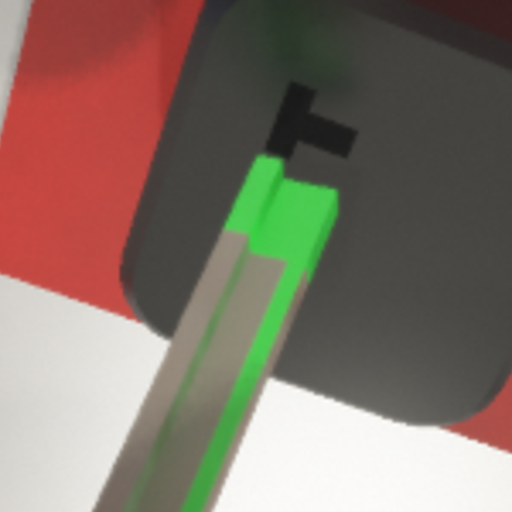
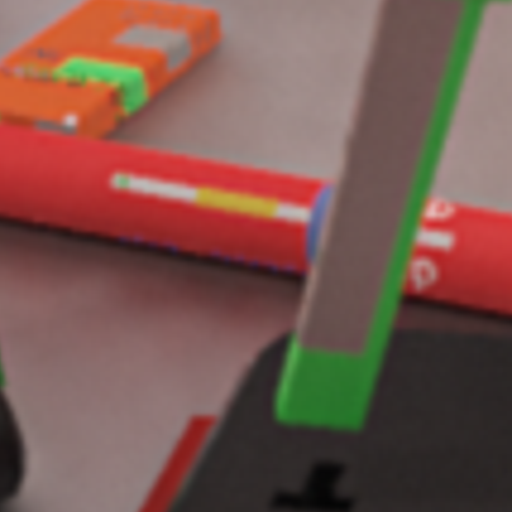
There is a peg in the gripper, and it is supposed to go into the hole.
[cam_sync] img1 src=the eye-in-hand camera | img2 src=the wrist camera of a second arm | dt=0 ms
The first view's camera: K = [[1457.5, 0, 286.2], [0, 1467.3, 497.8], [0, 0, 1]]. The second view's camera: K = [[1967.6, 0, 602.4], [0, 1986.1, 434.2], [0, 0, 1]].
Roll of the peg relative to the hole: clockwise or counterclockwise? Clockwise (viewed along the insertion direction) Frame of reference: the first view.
Counterclockwise
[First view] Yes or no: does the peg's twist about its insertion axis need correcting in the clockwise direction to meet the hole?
Yes
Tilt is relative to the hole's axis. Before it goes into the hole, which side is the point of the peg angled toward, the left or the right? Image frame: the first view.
It's angled toward the right.
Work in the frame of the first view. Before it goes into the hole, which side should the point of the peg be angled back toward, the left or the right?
It should be angled back toward the left.
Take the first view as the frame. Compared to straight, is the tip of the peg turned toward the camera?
Yes
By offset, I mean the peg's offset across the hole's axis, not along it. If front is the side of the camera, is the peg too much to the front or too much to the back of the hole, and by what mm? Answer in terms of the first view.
Too much to the back, 1 mm.
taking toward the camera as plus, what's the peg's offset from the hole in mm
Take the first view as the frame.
-1 mm
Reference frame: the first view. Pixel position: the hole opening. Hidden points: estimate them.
(314, 130)
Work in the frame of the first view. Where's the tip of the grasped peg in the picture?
(299, 191)
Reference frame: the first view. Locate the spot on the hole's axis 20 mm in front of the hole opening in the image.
(292, 244)
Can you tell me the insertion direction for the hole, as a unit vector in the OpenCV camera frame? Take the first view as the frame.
[0.11, -0.65, 0.75]
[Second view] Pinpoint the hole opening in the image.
(320, 486)
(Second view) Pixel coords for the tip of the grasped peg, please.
(317, 397)
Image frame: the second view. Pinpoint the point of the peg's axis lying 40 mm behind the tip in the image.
(418, 25)
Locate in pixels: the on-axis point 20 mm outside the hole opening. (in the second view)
(297, 298)
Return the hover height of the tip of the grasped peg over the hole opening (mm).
10 mm
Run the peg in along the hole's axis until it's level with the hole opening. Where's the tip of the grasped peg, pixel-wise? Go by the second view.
(327, 488)
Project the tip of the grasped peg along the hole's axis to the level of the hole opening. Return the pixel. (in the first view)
(310, 137)
